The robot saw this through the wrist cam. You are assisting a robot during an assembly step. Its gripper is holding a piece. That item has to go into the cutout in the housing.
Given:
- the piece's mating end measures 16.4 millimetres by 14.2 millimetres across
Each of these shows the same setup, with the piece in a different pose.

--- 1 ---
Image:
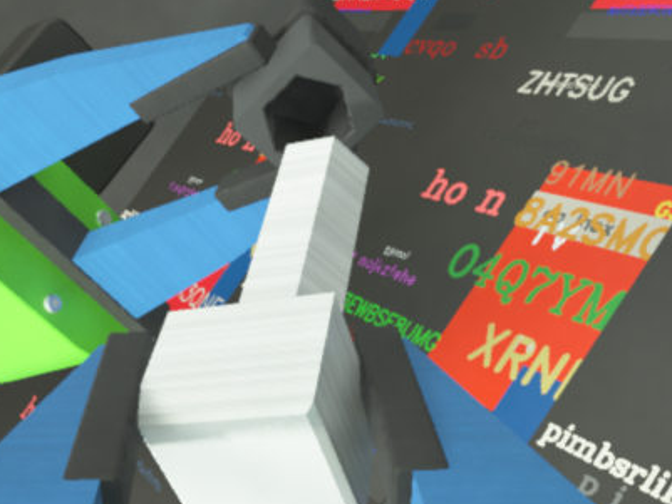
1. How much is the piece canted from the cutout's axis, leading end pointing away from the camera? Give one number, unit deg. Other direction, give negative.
-9
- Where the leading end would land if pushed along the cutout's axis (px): (316, 141)
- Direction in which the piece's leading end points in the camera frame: [0.18, -0.67, 0.72]

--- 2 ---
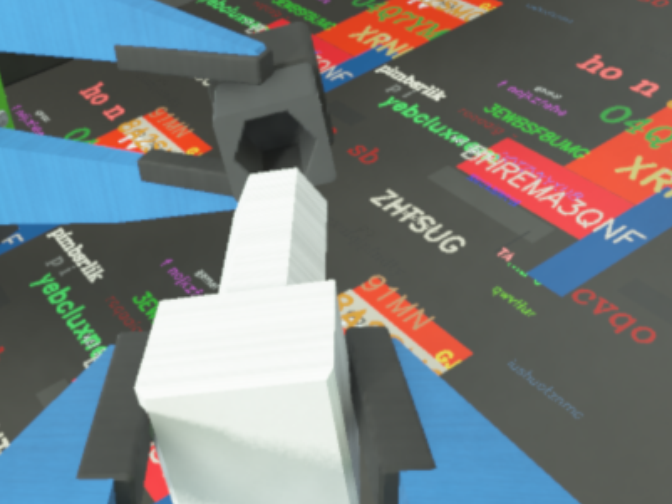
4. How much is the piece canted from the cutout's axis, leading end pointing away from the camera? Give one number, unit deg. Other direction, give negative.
-2
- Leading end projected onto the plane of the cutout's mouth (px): (275, 150)
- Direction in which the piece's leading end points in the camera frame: [0.06, -0.54, 0.84]

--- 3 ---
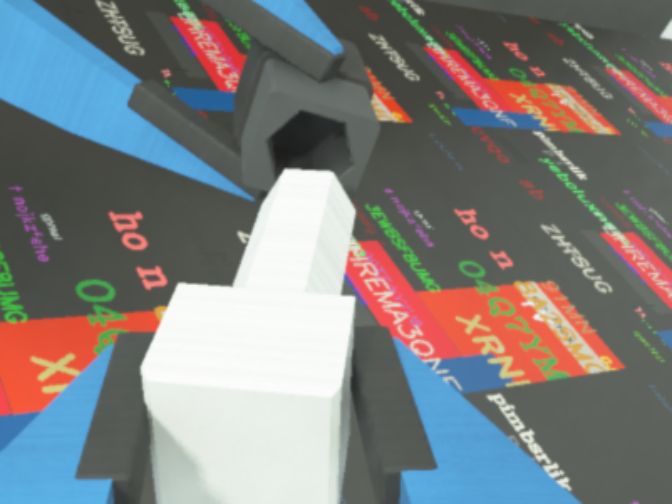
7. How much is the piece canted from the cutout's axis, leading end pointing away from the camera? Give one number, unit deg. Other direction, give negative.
-1
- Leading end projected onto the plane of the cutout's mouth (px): (304, 177)
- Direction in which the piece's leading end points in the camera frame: [0.16, -0.54, 0.82]
